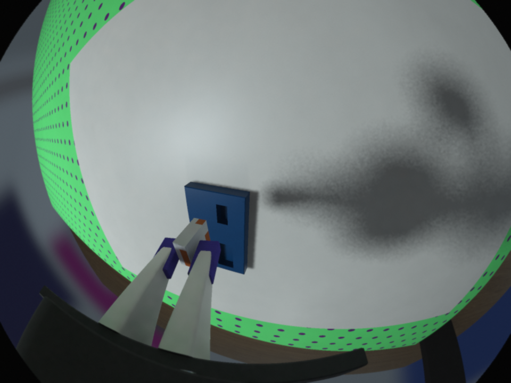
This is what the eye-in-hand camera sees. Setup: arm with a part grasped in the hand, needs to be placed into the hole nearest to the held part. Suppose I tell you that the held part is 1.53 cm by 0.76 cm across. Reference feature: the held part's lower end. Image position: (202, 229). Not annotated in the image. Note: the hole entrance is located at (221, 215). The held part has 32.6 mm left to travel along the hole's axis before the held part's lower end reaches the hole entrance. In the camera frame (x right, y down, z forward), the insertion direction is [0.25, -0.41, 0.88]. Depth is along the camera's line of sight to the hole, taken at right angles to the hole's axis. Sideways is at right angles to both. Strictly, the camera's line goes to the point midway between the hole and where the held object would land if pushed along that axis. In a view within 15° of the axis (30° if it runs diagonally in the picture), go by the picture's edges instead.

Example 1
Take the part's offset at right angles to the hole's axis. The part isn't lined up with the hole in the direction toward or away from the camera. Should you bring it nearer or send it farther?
Farther
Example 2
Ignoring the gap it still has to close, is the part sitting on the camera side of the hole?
Yes
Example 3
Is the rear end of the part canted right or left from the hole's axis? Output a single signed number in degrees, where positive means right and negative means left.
2
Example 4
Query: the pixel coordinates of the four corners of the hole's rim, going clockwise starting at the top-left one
(215, 204), (227, 206), (227, 225), (217, 222)
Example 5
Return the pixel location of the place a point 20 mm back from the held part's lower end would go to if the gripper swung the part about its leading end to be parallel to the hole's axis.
(183, 253)
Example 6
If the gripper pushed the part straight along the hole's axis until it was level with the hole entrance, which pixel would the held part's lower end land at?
(225, 202)
